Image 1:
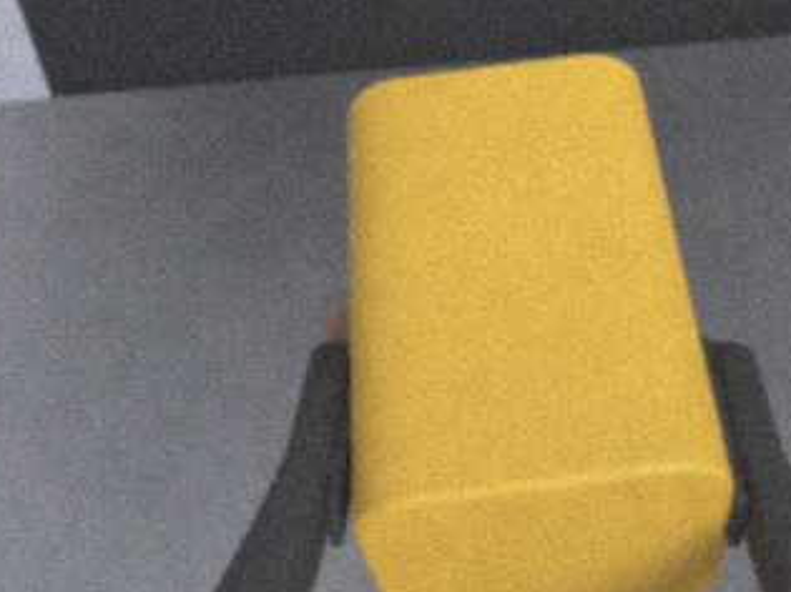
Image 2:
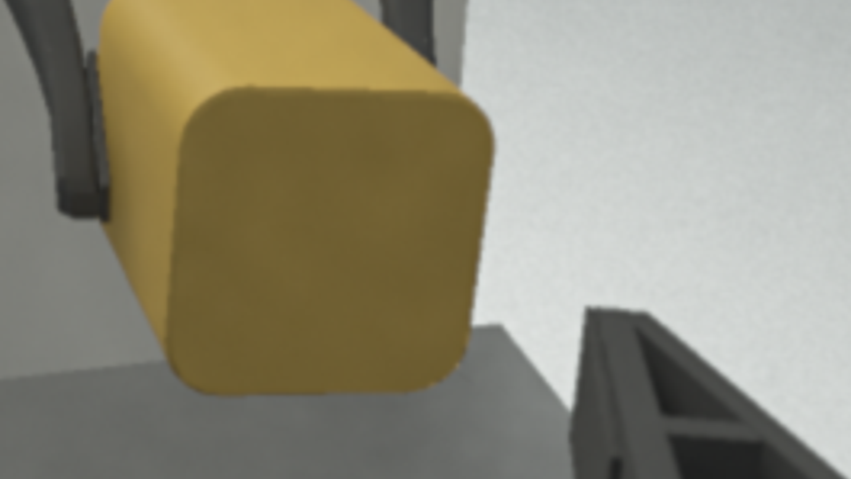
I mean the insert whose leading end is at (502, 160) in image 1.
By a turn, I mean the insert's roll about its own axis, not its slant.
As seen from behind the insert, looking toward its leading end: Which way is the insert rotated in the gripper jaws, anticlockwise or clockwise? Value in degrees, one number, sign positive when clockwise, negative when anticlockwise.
-5
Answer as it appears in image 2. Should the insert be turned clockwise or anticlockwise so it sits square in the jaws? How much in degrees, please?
Anticlockwise, 5°
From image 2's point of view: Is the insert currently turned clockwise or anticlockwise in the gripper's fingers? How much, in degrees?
Clockwise, 5°
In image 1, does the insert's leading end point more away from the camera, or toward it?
Away
